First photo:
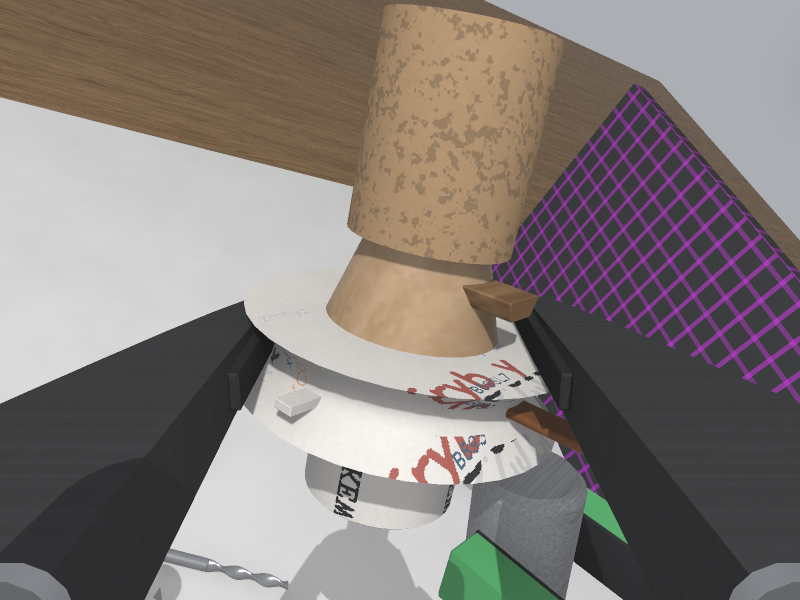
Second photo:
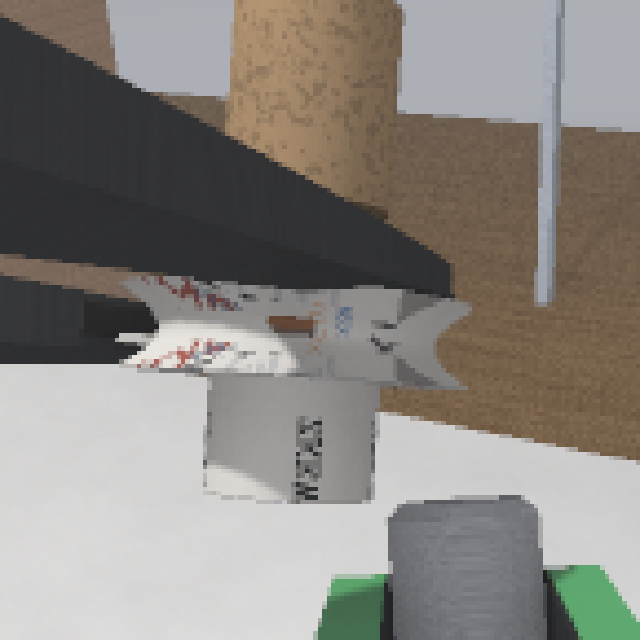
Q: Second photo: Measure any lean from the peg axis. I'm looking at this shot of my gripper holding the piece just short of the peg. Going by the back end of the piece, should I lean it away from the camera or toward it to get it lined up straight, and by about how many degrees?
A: Away from the camera, 3.1°
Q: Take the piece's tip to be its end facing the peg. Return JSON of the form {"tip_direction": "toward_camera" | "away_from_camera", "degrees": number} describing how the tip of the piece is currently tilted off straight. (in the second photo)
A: {"tip_direction": "away_from_camera", "degrees": 3.1}
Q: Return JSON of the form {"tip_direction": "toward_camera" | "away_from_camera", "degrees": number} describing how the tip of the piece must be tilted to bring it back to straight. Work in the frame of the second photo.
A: {"tip_direction": "toward_camera", "degrees": 3.1}
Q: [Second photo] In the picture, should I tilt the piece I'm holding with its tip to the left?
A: No
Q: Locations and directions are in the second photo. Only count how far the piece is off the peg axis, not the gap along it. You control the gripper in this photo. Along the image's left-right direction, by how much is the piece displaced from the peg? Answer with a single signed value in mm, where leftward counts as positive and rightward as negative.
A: +24.8 mm
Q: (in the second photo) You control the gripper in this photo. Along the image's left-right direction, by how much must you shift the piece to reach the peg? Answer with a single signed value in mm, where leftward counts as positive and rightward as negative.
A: -24.8 mm
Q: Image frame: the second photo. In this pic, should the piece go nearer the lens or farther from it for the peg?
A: Nearer
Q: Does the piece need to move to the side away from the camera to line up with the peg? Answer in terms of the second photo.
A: No
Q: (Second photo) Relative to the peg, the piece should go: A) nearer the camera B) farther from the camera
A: A
